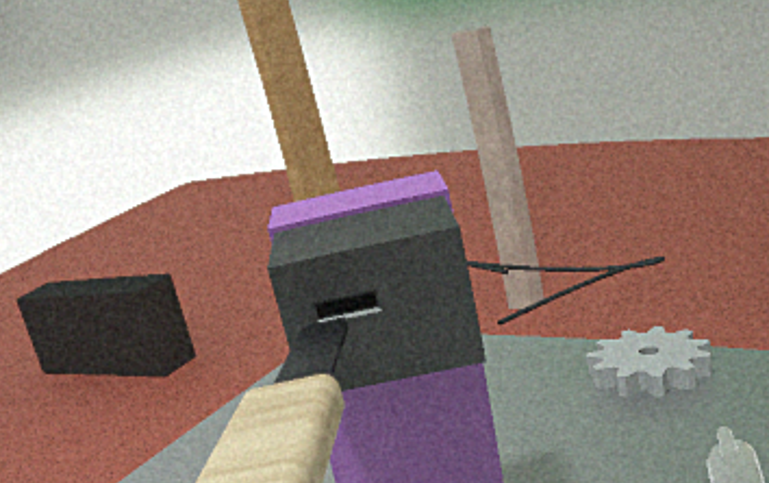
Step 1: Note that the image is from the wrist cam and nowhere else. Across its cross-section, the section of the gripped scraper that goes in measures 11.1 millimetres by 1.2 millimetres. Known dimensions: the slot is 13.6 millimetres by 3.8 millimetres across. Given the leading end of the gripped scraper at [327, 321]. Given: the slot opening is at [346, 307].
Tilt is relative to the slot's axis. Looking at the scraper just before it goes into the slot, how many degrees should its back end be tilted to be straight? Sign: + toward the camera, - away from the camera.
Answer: -3.6°
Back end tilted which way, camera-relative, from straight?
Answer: Toward the camera.
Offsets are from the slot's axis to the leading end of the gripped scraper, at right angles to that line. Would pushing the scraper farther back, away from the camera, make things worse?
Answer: Yes
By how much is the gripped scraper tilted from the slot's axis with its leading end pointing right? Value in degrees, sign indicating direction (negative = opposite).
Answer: +6.0
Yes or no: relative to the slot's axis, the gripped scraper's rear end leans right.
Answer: No
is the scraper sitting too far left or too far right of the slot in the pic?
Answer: too far left
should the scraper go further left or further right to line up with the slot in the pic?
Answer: further right
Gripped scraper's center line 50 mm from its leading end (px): [296, 395]
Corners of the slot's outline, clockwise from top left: [314, 305], [374, 292], [378, 308], [319, 321]
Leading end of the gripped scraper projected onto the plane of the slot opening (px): [327, 318]
